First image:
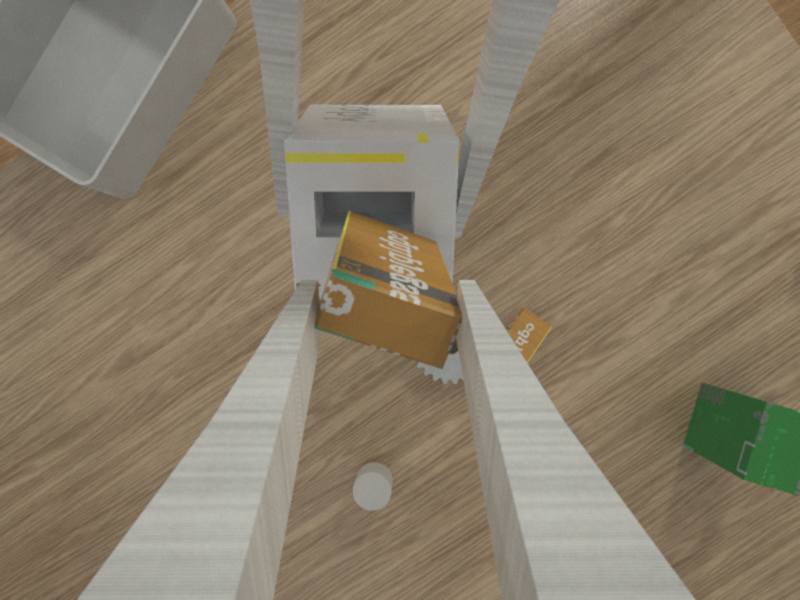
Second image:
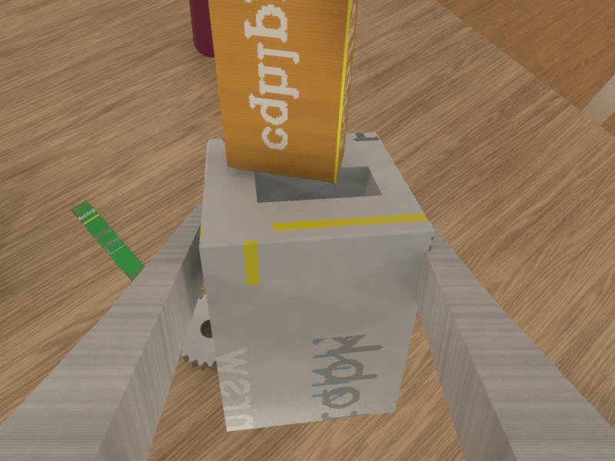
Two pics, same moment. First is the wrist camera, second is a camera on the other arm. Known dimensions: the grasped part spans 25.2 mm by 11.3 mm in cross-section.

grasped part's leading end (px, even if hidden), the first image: (385, 244)
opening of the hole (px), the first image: (364, 214)
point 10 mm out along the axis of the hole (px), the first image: (363, 227)
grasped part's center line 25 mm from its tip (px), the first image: (386, 269)
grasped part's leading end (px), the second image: (286, 162)
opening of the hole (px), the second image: (316, 183)
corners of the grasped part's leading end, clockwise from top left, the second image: (244, 143), (340, 157), (333, 182), (231, 167)
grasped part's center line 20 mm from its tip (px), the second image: (286, 82)
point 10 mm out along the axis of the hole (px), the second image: (317, 142)
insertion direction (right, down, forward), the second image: [-0.02, 0.80, 0.59]
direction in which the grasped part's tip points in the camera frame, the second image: [-0.02, 0.72, 0.69]
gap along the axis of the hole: 1.2 mm
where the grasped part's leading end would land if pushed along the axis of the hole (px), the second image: (287, 166)
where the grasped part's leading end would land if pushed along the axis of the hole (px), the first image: (386, 243)
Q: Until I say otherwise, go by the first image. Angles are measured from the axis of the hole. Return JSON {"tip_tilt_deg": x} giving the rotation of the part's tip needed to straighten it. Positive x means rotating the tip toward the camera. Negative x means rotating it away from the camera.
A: {"tip_tilt_deg": 7.6}
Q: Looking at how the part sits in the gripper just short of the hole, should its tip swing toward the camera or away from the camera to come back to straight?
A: Its tip should swing 7.6° toward the camera.
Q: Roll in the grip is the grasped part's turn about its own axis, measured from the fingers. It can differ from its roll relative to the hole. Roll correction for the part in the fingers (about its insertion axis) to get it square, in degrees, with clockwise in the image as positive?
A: -19.6°
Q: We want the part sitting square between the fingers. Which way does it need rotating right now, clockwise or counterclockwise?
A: It needs rotating counterclockwise, by 19.6°.
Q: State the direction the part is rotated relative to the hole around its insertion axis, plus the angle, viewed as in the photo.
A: clockwise, 19.6°
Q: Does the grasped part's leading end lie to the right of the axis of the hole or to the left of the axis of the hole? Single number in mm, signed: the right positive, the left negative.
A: 6.2
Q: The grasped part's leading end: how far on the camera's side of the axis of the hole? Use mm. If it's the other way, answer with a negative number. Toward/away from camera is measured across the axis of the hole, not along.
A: -7.8
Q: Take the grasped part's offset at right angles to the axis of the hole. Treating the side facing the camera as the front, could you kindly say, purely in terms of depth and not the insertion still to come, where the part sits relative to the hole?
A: Behind it
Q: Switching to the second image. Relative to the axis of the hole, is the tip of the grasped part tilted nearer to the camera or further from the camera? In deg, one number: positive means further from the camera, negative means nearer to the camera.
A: 7.6
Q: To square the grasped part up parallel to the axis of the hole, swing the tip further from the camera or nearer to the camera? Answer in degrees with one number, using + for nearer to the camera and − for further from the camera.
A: 7.6
